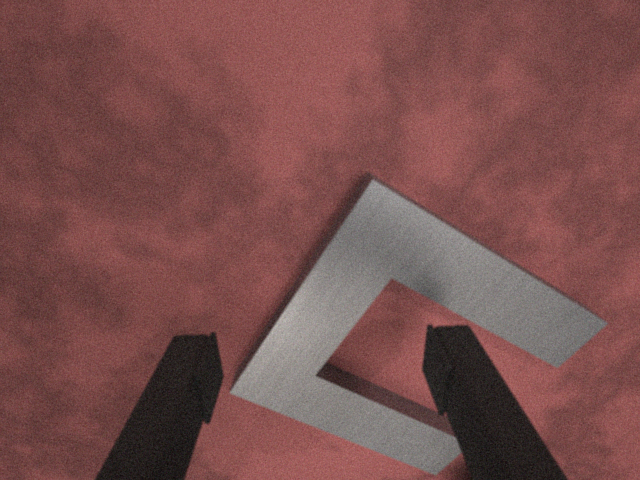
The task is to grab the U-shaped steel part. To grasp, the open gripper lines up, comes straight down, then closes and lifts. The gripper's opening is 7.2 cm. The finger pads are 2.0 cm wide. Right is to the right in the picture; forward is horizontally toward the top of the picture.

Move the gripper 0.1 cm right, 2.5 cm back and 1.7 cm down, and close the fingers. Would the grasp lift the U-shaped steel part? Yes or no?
No

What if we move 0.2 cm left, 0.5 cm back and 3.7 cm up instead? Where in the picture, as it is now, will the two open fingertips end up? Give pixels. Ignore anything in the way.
(178, 468) and (453, 458)

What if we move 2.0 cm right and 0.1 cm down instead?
(277, 351) and (478, 344)
